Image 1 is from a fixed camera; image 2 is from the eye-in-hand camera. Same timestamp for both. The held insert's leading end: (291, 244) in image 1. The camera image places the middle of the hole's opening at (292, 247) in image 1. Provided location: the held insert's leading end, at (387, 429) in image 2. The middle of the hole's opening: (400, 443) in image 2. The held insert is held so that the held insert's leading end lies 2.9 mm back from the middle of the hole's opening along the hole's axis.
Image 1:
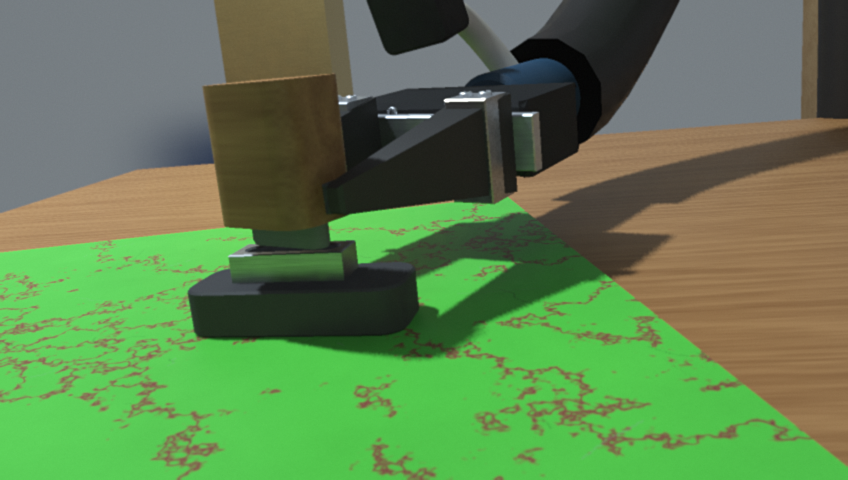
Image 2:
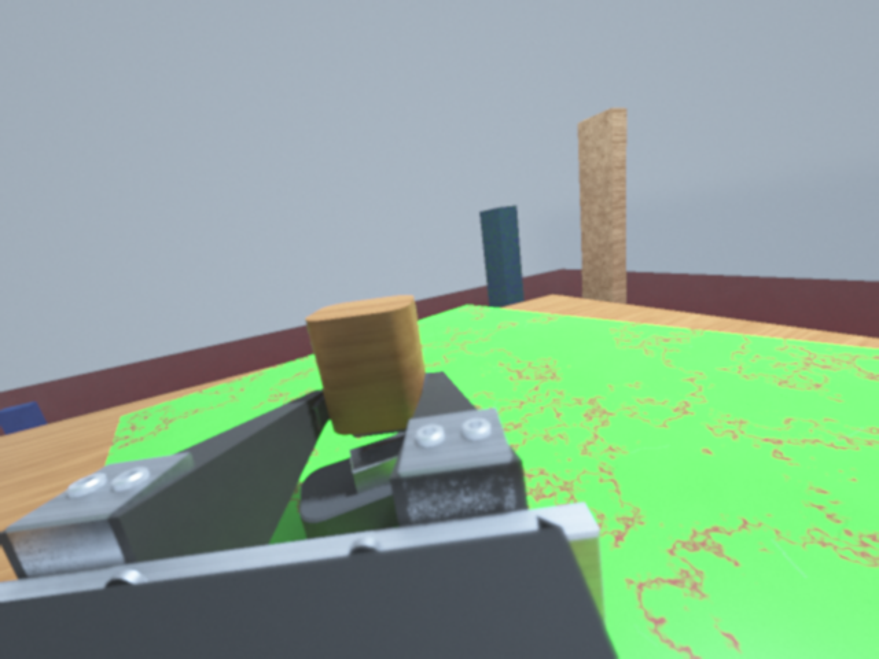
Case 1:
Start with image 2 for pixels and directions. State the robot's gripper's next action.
Roll the held insert 20.7 degrees anticlockwise, as seen from its back end. Shift the held insert 0.004 m to the right and 0.007 m nearer to the camera. Then guide it straight in.
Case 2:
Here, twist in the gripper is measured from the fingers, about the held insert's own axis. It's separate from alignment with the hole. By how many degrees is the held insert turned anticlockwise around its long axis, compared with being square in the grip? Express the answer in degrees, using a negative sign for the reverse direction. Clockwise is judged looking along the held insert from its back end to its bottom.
0.0
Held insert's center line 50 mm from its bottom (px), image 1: (270, 86)
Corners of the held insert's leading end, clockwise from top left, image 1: (251, 244), (266, 239), (332, 244), (318, 249)
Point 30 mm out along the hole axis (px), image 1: (280, 157)
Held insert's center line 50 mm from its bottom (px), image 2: (363, 311)
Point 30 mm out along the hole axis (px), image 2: (387, 373)
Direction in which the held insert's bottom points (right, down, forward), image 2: [0.13, 0.96, 0.25]
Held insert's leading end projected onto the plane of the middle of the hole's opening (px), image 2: (388, 435)
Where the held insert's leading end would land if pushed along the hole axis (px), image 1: (292, 253)
